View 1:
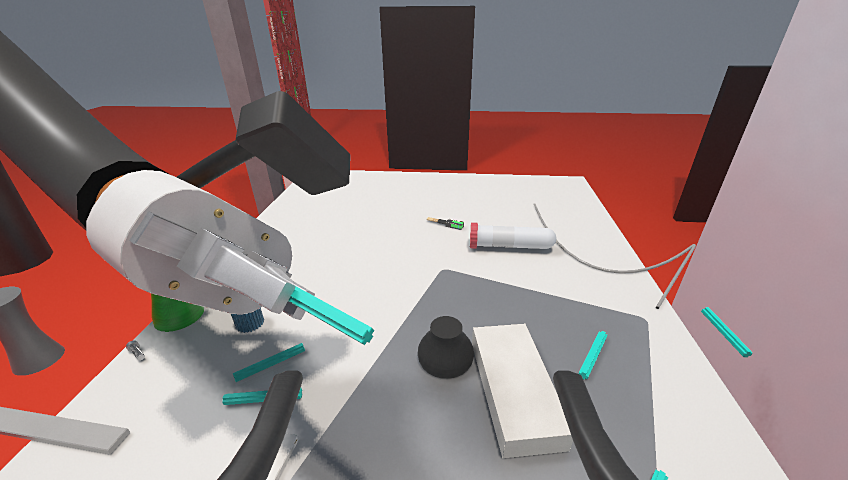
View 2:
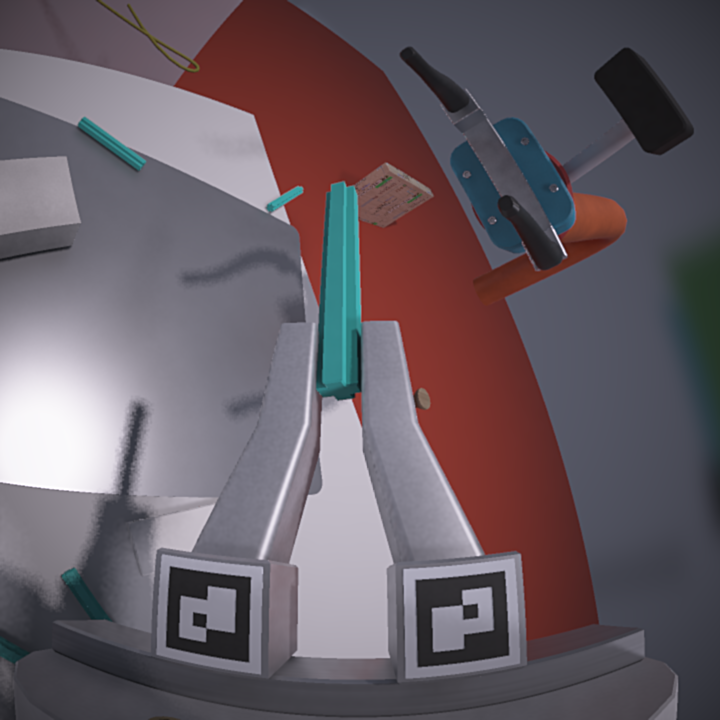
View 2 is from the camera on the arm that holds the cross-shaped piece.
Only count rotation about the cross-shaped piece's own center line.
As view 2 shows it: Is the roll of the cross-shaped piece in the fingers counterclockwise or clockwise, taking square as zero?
counterclockwise

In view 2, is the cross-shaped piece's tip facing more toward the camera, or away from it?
away

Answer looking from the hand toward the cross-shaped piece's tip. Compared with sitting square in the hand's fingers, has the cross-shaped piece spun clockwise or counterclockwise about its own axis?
counterclockwise
